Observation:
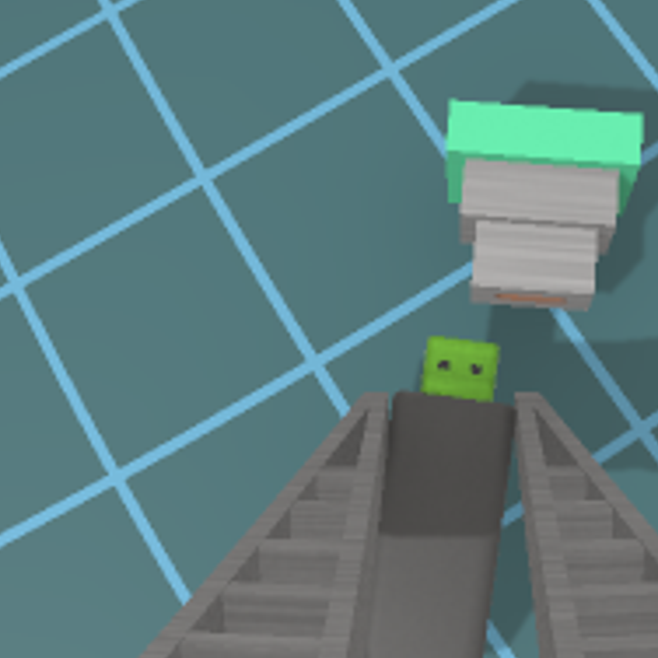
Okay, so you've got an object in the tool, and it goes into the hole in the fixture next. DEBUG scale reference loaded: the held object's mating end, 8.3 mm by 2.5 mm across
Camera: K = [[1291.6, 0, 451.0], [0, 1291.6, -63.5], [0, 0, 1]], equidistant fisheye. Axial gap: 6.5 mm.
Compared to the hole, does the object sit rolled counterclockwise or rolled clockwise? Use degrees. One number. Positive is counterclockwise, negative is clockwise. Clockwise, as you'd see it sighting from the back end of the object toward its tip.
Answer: -1
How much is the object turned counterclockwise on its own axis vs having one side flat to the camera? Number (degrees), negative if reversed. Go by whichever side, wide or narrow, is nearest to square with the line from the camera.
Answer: 1
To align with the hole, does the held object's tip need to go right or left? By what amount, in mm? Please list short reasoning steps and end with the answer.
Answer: Tip at (464, 340), hole at (531, 298)
Gap along the axis ≈ 6.5 mm
Pushed straight in, it lands at (469, 286)
Its miss has a component of 62.7 px left
Scale that way ≈ 8.51 px/mm
Offset = 62.7 / 8.51 = 7.4 mm
Answer: right, 7.4 mm
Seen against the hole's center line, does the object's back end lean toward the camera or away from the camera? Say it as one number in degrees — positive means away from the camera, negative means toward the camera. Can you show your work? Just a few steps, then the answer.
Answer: If it were straight, the object would be seen about 78° from end-on
It's seen about 82° from end-on
Its back end leans 82 - 78 = 4° away from the camera, so its tip points toward the camera
Answer: 4
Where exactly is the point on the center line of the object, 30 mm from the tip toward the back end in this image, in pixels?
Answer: (427, 596)
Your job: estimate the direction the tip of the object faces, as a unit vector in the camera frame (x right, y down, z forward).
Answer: [0.14, -0.89, 0.43]
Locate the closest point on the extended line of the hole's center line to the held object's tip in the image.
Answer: (526, 351)
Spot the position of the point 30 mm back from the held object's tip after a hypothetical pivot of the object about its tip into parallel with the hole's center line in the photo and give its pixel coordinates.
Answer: (439, 598)
